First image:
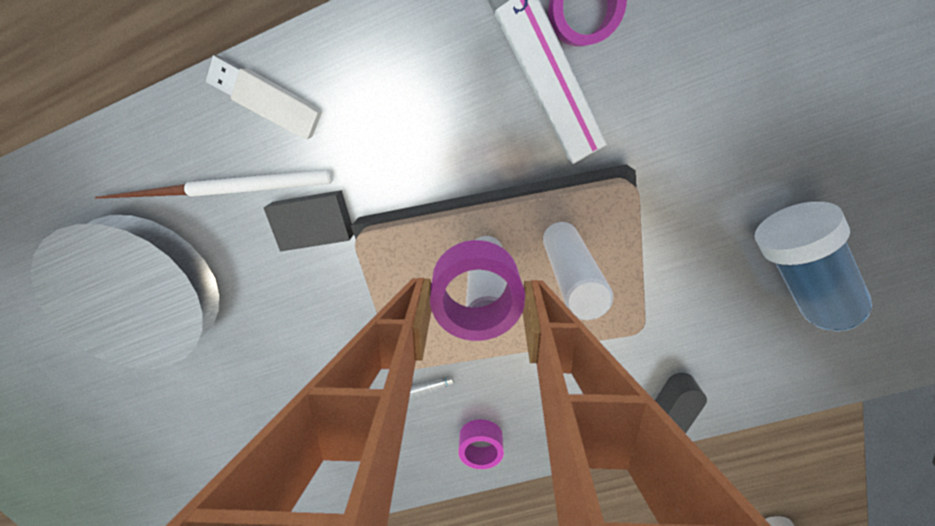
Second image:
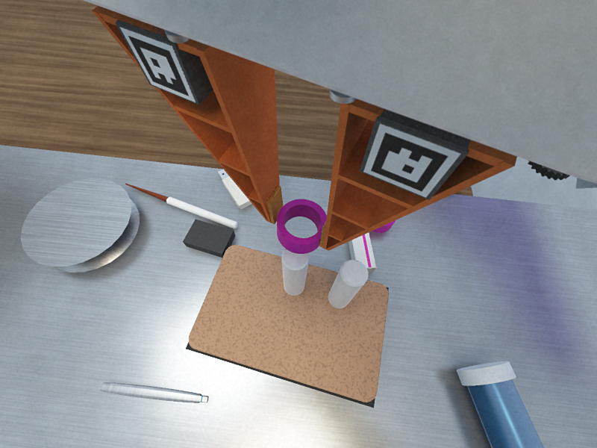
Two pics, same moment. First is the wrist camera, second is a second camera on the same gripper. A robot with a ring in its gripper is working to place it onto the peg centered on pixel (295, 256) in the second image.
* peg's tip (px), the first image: (488, 317)
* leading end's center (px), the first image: (475, 279)
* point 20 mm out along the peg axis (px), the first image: (489, 354)
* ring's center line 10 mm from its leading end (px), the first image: (477, 295)
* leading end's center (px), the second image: (300, 231)
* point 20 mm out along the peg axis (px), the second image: (296, 241)
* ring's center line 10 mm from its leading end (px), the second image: (302, 223)
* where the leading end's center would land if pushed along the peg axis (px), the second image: (300, 232)
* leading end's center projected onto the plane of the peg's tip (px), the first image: (475, 278)
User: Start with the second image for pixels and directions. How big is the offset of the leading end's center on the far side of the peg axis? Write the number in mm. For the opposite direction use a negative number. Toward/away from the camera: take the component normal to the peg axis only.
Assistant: 14.9
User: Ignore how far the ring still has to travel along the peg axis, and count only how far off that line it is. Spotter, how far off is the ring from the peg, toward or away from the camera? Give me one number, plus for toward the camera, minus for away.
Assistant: -14.9 mm
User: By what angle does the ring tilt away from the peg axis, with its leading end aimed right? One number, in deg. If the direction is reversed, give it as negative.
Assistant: -3
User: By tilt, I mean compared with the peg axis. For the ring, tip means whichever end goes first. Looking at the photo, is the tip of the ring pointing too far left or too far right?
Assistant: It's pointing too far left.
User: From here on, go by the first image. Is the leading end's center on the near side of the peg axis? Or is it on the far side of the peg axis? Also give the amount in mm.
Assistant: near side, 14.5 mm
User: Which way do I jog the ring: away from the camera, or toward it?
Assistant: away
